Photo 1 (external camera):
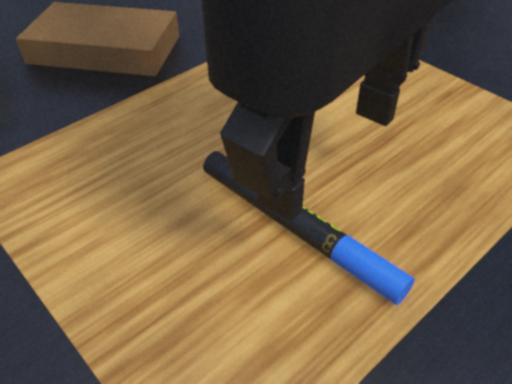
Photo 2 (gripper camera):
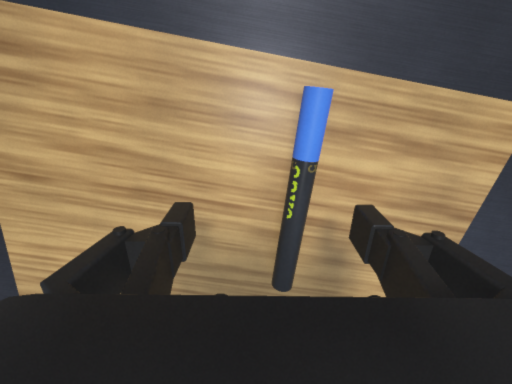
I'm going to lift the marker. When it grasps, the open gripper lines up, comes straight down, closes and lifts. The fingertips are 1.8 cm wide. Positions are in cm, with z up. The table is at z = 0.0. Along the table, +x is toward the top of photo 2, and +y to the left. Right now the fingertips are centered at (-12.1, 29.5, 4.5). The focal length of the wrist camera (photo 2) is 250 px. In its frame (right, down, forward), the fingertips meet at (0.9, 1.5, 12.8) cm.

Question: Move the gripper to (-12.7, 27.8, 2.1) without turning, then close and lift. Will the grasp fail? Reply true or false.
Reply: true

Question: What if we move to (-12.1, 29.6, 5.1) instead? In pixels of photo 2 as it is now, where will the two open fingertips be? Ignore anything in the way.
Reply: (189, 226) and (353, 228)

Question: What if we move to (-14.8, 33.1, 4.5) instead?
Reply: (134, 263) and (278, 265)

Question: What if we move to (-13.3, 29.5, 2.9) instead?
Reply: (203, 224) and (338, 226)
